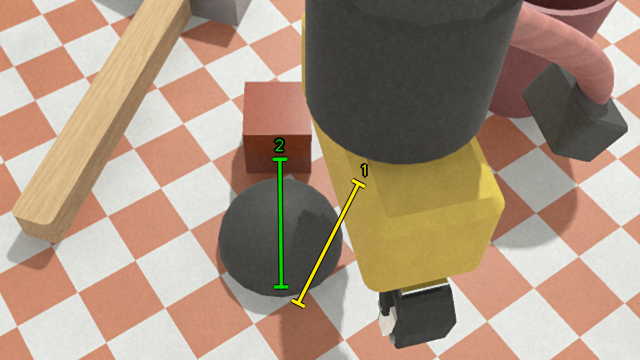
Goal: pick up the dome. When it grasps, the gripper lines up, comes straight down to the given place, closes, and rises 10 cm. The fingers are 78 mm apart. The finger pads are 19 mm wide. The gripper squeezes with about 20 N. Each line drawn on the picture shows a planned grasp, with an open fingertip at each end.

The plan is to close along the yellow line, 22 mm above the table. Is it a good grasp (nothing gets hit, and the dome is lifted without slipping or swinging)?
No
